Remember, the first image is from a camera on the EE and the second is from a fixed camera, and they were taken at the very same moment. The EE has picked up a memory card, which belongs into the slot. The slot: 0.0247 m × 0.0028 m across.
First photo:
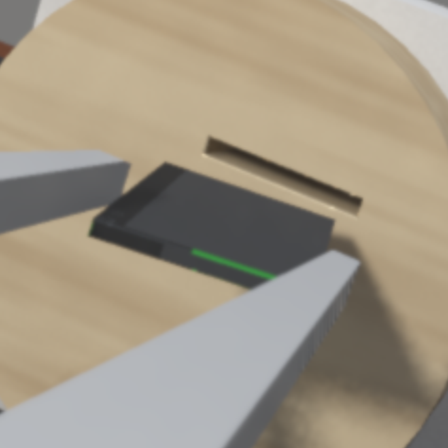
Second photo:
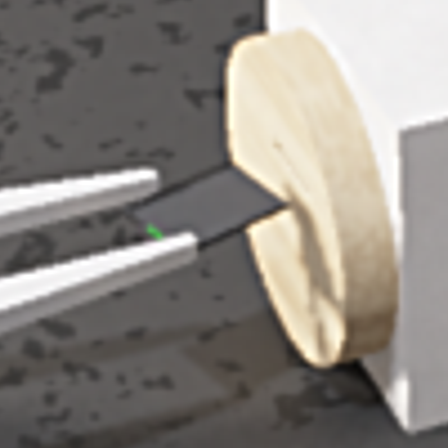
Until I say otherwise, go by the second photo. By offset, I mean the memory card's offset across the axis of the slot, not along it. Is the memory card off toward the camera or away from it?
away

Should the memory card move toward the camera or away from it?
toward

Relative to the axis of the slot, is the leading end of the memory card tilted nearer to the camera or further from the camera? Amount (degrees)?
further, 13°

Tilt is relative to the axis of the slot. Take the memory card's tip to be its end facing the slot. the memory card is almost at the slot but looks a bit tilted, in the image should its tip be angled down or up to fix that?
its tip should be angled down.

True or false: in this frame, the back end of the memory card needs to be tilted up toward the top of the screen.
True
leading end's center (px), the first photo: [249, 197]
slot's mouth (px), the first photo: [281, 176]
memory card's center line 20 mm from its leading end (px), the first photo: [222, 235]
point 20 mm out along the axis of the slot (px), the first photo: [219, 193]
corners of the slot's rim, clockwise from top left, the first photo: [208, 136], [362, 199], [356, 217], [203, 154]
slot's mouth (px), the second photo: [292, 169]
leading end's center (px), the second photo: [260, 183]
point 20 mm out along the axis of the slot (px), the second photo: [214, 188]
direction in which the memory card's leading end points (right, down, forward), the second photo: [0.80, -0.36, 0.48]
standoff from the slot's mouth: 8.2 mm
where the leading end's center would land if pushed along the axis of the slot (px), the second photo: [292, 175]
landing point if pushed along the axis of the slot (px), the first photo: [273, 190]

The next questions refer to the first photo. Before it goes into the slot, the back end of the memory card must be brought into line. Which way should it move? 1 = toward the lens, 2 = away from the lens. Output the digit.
2

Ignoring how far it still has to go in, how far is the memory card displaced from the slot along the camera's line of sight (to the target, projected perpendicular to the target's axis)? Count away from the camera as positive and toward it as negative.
+1.8 mm

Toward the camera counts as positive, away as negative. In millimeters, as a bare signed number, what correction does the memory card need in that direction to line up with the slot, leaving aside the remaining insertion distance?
1.8
